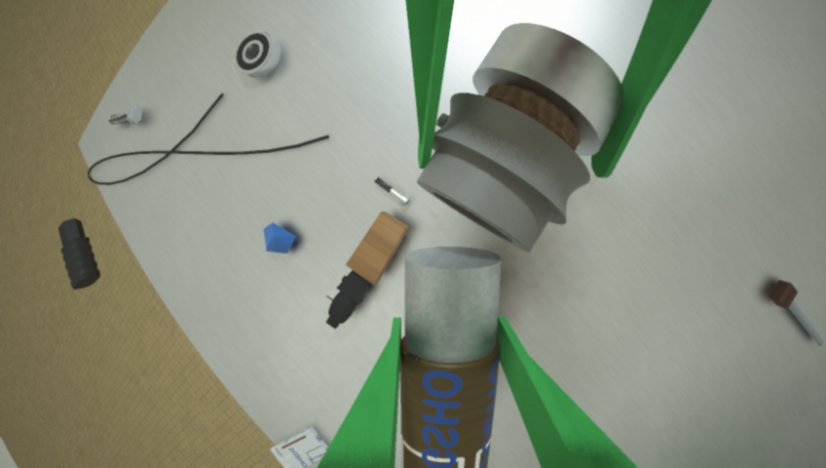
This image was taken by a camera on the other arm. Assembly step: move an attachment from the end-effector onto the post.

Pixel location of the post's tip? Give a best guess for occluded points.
(452, 256)
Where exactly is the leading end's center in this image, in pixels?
(472, 217)
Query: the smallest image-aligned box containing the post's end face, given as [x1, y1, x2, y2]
[404, 246, 501, 269]
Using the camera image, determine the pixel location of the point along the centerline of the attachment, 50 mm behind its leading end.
(558, 73)
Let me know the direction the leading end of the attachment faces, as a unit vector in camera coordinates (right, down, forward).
[-0.53, 0.85, 0.05]
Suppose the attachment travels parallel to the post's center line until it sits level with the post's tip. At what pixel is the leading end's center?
(471, 252)
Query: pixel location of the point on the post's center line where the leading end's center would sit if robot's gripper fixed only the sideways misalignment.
(453, 220)
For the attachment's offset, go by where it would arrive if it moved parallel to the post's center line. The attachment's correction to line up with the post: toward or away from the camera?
Toward
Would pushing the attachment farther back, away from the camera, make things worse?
Yes
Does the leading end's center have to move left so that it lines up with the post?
Yes
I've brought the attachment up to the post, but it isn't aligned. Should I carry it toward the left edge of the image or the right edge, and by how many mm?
The left edge, 5.1 mm
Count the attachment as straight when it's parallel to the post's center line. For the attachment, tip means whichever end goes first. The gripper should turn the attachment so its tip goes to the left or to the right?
So the tip goes to the right.
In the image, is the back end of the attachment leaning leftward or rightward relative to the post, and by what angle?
Rightward, 31°
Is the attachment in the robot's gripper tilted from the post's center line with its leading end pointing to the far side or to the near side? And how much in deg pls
Near side, 11°
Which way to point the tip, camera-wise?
Away from the camera.
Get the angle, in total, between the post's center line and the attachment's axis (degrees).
32°
